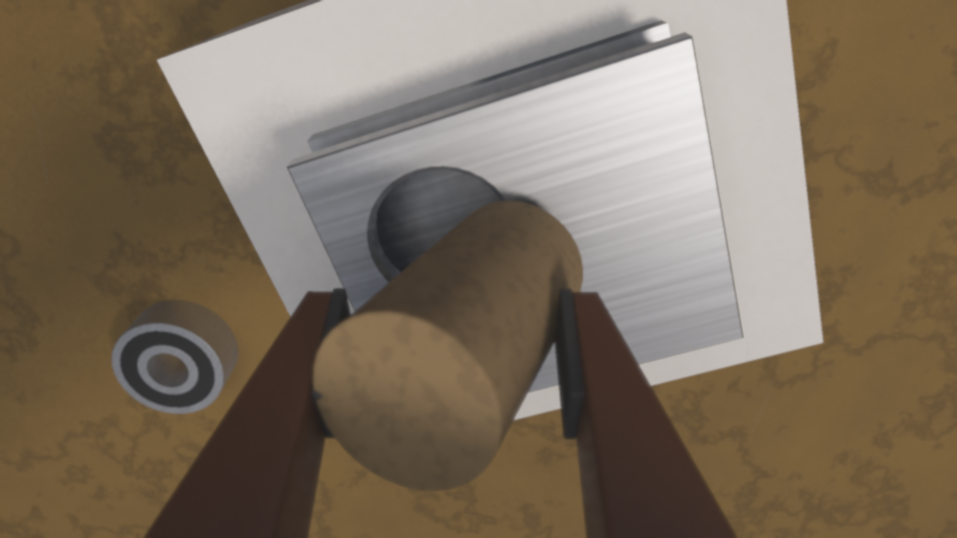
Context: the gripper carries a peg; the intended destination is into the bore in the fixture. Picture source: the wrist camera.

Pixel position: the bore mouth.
(442, 238)
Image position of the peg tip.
(514, 267)
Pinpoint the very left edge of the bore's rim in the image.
(372, 238)
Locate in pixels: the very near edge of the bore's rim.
(441, 171)
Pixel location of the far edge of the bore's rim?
(443, 299)
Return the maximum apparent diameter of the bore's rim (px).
139
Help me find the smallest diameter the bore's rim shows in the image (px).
126
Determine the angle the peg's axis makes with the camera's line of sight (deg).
28
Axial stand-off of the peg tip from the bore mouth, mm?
5.1 mm
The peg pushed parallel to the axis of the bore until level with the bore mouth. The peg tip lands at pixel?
(513, 257)
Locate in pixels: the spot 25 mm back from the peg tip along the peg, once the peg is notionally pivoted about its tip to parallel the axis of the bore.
(520, 332)
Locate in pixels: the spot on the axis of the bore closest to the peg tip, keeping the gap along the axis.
(441, 248)
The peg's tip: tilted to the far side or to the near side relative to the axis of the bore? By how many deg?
4 degrees to the far side
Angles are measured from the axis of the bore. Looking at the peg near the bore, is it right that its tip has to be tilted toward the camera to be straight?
Yes
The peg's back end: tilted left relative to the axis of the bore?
Yes
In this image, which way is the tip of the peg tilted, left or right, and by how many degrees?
Right, 20 degrees
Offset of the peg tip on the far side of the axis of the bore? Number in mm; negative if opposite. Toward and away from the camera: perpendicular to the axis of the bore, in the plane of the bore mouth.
4.2
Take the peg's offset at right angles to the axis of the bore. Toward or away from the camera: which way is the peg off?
Away from the camera
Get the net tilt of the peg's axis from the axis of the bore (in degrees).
20
